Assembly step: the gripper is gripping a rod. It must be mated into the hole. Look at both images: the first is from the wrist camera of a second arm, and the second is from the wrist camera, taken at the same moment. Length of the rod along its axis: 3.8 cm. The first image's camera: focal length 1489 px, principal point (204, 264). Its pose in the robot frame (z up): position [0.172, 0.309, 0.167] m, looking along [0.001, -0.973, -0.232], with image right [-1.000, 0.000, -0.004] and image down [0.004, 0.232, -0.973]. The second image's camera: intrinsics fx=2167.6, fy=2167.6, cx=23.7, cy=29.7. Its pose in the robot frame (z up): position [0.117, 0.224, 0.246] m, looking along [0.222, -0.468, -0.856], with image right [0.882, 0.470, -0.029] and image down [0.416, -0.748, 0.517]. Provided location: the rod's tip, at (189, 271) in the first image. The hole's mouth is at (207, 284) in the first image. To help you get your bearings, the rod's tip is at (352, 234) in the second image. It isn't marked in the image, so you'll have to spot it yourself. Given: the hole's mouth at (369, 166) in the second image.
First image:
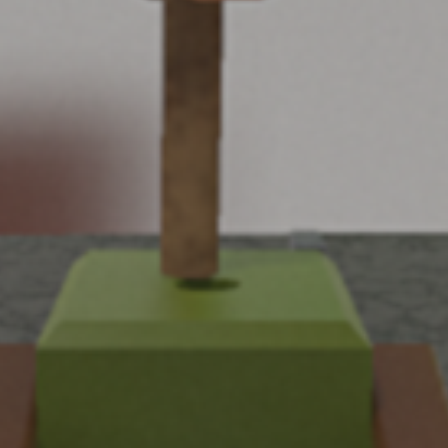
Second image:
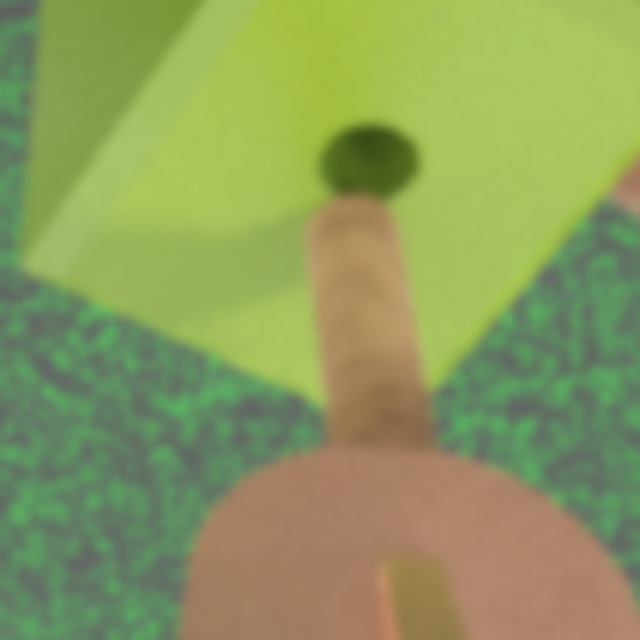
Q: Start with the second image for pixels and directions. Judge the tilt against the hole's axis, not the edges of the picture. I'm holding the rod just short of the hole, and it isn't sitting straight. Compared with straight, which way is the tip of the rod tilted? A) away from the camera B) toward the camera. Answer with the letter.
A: A
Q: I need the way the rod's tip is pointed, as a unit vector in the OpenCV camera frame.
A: [0.05, -0.50, 0.86]
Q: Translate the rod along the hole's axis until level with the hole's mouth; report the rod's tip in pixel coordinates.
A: (352, 231)
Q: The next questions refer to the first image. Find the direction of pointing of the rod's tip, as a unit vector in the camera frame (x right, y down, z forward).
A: [-0.02, 0.97, 0.24]
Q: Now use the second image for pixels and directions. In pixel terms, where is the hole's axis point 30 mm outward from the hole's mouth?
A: (416, 502)
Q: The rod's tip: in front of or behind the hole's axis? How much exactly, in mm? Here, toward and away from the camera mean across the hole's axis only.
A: 5.2 mm behind
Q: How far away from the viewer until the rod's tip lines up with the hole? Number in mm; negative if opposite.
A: -5.2
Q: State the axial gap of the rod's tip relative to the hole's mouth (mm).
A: 0.3
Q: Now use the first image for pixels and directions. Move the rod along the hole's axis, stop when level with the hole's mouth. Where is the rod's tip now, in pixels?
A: (189, 274)
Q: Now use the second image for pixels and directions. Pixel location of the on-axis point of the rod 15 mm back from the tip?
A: (373, 380)
